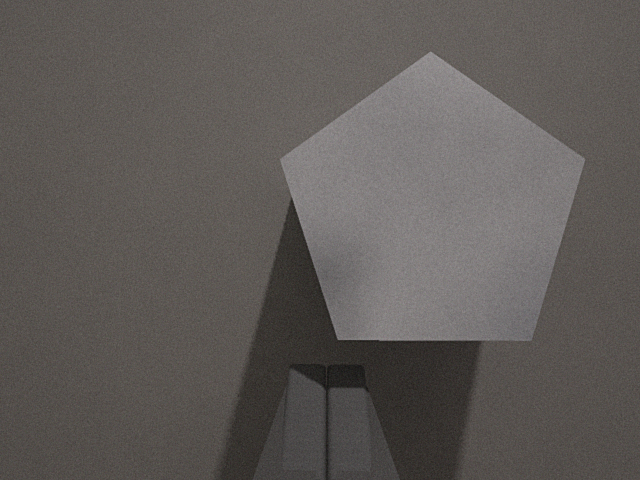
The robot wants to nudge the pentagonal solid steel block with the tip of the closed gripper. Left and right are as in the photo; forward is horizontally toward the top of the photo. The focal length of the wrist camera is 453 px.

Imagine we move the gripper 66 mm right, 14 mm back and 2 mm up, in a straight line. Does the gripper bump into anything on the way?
No.

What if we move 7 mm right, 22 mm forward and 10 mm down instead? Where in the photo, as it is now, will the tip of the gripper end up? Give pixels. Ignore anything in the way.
(351, 288)

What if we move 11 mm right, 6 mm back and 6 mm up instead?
(373, 416)

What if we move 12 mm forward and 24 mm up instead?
(326, 350)

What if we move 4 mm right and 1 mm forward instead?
(343, 377)
